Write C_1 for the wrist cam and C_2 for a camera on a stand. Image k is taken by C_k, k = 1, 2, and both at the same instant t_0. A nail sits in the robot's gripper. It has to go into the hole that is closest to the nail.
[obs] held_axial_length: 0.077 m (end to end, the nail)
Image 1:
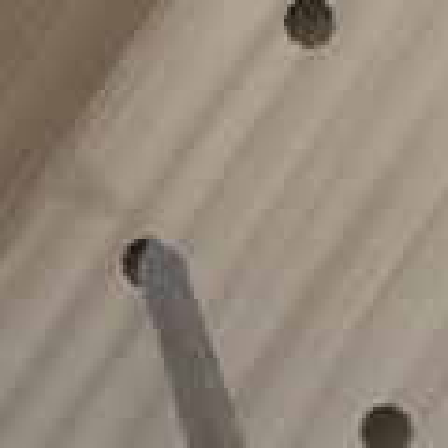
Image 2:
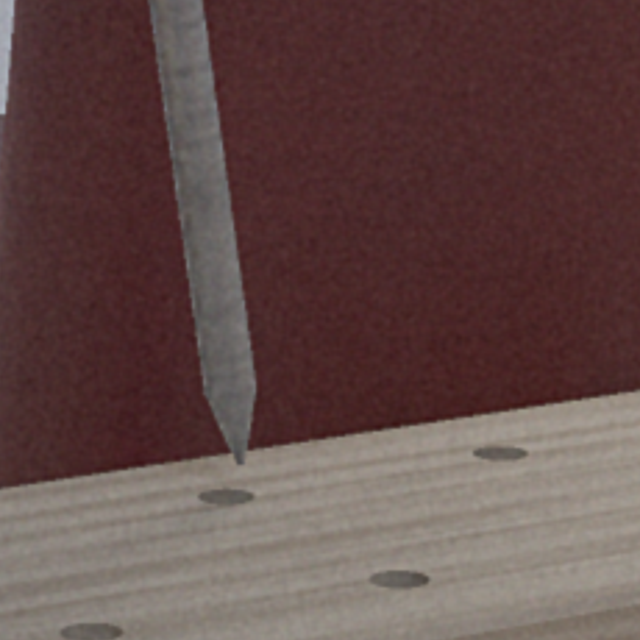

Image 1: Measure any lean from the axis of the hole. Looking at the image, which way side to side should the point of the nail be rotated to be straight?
Left

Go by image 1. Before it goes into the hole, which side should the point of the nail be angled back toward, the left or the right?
It should be angled back toward the left.

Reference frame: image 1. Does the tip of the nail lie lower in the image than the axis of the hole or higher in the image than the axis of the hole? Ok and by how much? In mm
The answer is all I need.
Higher, 1.9 mm

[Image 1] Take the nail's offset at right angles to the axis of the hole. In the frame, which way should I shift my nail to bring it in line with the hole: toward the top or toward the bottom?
bottom

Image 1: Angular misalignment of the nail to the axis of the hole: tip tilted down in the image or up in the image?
Up

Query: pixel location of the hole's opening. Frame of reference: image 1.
[147, 263]

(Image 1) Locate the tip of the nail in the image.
[152, 239]

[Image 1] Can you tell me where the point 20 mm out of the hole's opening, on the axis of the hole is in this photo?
[233, 391]

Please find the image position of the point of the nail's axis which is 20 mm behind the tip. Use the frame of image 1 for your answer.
[201, 396]

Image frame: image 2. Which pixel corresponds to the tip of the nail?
[240, 464]

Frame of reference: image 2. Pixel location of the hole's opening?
[226, 496]

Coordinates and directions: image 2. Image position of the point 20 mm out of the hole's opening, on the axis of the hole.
[225, 146]

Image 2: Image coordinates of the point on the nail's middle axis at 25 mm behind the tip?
[180, 33]

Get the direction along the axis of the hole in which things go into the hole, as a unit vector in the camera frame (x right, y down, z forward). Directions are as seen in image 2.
[0.01, 0.98, 0.19]

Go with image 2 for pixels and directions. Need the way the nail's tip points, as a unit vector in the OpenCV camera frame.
[0.14, 0.97, 0.22]

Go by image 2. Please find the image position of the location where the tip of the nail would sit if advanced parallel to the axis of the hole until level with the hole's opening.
[241, 488]

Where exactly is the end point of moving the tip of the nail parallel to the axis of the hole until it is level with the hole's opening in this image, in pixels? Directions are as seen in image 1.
[147, 231]

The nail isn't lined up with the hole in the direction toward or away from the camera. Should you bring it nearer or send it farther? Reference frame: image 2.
Nearer

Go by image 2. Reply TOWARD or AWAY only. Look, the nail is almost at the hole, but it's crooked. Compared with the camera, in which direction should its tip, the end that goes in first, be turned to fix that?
TOWARD
